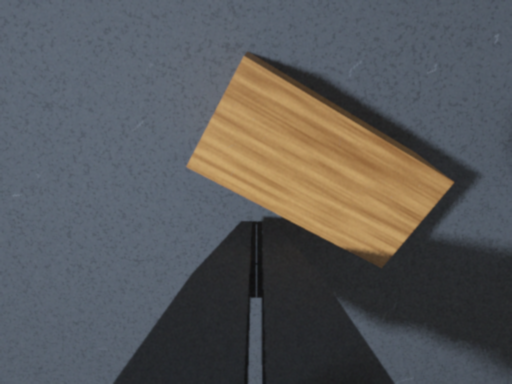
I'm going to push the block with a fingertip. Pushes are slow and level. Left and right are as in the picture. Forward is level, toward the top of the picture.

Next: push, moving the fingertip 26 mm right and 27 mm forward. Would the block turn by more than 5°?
Yes
